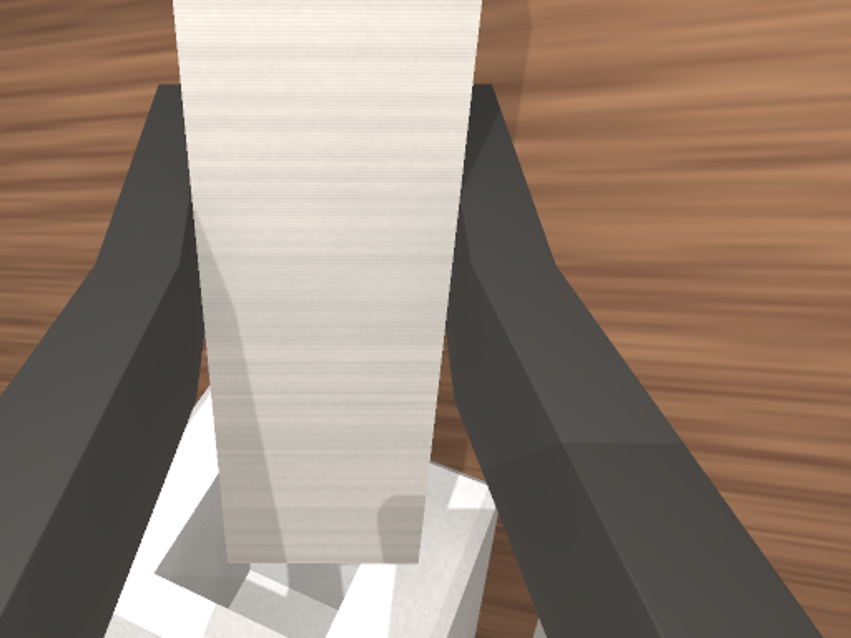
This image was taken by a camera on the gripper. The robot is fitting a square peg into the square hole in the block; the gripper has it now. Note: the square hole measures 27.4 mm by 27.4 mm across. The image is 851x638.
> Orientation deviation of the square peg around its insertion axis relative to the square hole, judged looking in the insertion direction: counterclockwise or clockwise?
counterclockwise

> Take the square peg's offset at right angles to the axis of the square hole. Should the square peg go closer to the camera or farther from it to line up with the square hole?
Closer

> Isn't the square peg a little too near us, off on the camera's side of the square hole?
No

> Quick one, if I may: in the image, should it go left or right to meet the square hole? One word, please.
left

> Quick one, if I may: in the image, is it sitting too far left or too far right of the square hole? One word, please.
right

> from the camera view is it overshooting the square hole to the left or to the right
to the right
